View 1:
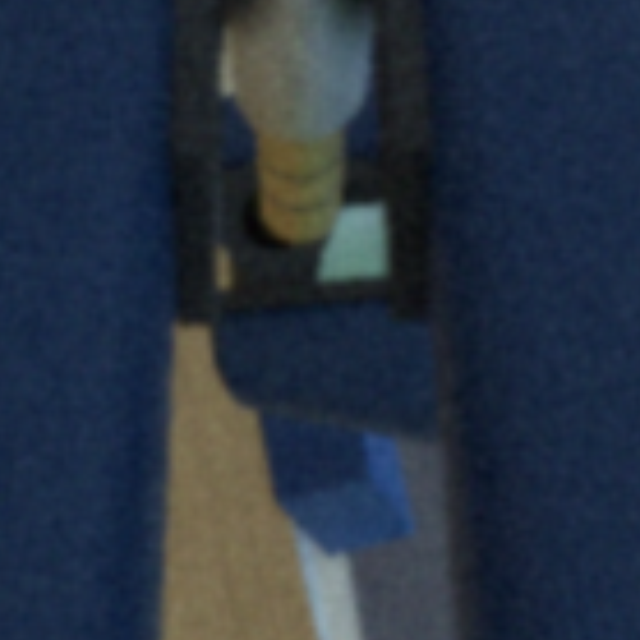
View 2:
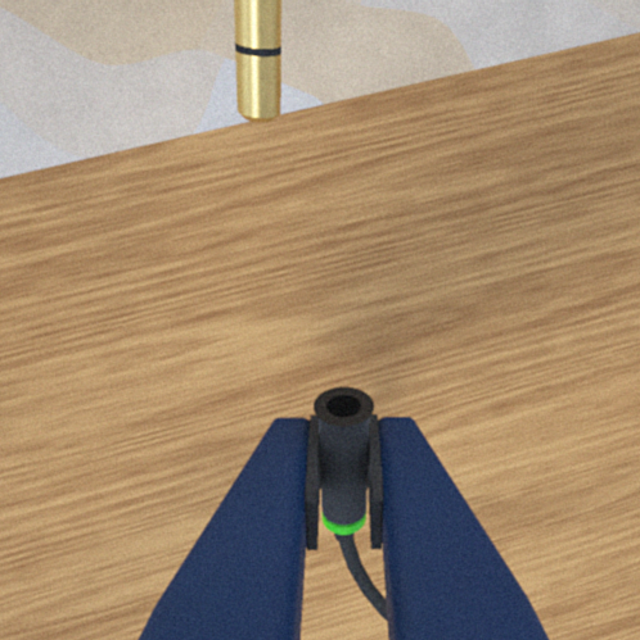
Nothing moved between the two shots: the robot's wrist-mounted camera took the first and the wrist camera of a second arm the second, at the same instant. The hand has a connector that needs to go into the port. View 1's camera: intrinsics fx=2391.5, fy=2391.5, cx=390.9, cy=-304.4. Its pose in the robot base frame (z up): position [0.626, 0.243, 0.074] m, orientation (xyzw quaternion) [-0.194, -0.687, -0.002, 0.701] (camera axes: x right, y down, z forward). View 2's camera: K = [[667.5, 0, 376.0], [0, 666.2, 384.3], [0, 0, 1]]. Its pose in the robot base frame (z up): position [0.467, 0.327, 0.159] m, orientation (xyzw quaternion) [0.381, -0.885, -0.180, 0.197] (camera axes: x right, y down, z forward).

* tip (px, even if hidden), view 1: x=301, y=206
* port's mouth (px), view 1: x=274, y=217
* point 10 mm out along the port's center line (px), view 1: x=274, y=194
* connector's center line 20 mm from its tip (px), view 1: x=300, y=123
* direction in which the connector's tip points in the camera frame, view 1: [-0.03, 0.49, 0.87]
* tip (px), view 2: x=259, y=117
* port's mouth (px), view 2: x=343, y=405
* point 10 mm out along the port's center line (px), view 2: x=343, y=366
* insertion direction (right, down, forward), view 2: [-0.03, 0.78, 0.62]
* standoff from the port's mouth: 57 mm
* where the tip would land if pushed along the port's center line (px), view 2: x=282, y=410
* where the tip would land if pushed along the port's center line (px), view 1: x=294, y=337
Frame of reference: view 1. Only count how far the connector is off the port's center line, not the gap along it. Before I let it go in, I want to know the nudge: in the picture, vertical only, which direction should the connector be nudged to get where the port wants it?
Up
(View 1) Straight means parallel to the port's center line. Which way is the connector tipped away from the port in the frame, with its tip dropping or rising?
dropping
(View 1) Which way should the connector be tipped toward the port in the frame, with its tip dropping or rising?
rising
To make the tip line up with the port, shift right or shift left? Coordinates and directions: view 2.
right
